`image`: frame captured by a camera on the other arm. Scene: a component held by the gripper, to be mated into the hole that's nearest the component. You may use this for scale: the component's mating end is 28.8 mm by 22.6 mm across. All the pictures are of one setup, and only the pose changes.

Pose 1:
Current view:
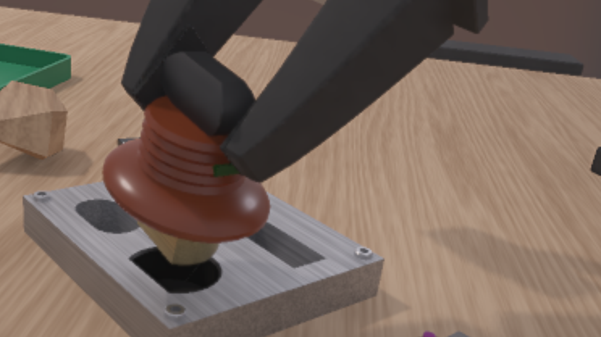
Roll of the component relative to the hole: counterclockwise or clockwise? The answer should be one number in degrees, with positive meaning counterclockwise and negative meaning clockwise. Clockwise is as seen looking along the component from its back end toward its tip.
-2
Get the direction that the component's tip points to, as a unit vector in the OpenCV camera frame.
[-0.22, 0.82, 0.54]

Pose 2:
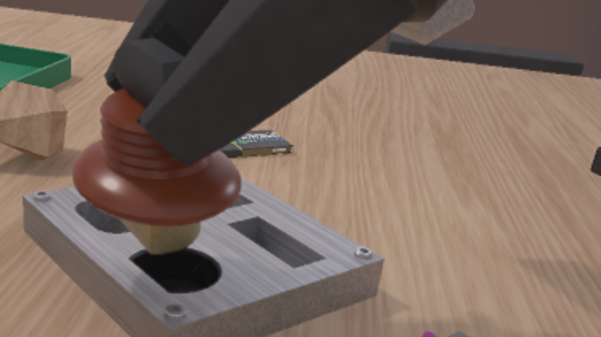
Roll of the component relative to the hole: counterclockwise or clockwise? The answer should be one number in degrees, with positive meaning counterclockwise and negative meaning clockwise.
-5
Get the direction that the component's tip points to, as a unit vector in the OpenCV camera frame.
[-0.05, 0.85, 0.53]

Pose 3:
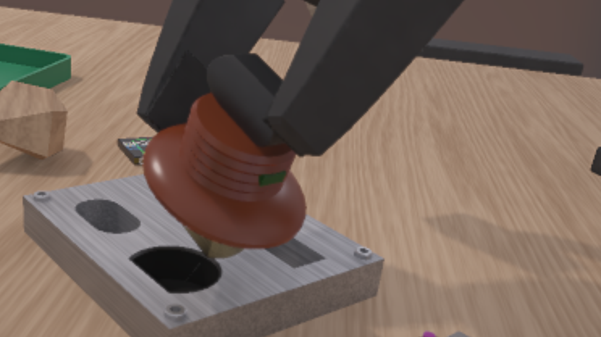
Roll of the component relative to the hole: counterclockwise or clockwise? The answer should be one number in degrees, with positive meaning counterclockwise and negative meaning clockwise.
0
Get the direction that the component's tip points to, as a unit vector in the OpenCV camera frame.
[-0.28, 0.71, 0.65]

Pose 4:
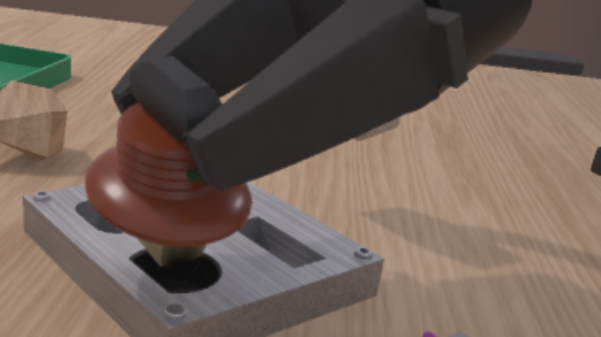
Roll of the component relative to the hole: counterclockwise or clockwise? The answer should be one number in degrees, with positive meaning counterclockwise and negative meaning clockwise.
-2
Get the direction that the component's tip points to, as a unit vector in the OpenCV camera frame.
[-0.11, 0.80, 0.59]

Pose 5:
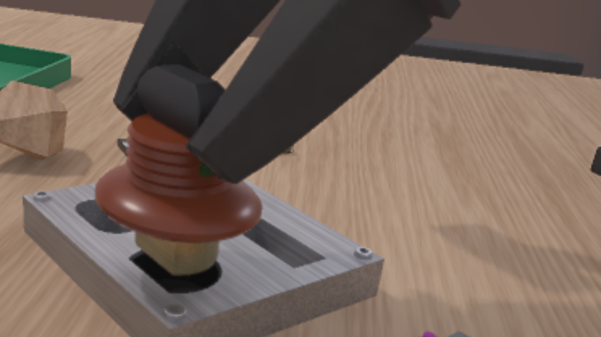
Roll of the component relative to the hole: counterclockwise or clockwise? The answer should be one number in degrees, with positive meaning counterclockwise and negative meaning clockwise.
0
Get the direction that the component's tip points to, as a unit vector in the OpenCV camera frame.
[-0.09, 0.89, 0.44]
